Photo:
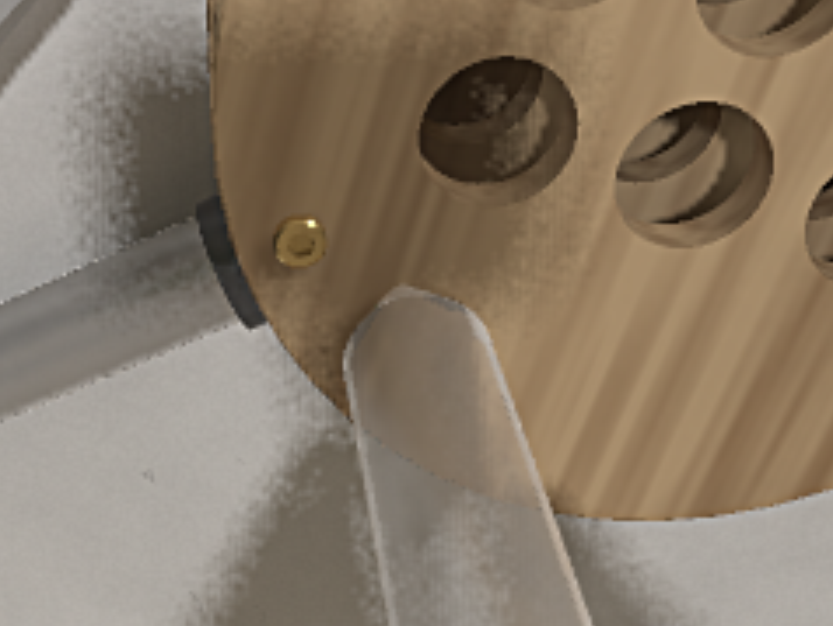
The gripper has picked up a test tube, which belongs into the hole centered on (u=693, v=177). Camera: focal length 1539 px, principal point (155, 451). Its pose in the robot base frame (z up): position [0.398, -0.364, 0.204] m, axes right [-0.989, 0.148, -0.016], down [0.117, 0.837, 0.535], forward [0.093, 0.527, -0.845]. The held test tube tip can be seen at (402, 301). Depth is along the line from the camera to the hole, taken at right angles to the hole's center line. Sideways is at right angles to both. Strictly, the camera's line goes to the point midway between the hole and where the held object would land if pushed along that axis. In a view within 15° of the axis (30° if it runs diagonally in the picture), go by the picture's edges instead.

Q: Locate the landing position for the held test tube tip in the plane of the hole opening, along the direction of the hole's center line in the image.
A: (400, 293)
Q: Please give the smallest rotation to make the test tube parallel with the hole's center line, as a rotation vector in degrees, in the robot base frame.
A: [0, 0, 0]
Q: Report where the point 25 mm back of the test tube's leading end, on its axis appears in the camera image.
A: (431, 411)
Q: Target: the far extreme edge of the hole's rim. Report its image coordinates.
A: (719, 239)
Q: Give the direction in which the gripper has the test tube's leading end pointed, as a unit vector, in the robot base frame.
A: [0.00, 0.00, -1.00]
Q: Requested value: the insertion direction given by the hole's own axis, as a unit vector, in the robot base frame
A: [0.00, 0.00, -1.00]
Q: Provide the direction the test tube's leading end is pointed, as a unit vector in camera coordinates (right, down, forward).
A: [0.02, -0.53, 0.84]
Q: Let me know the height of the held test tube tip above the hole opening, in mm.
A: 2
